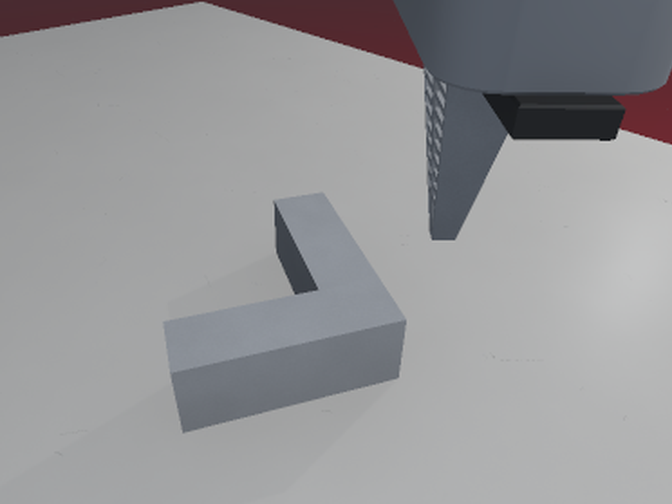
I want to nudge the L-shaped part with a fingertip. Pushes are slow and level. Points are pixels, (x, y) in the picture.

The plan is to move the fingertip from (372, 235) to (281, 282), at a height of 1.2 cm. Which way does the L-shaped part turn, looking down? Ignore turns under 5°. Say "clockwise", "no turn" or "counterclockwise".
counterclockwise
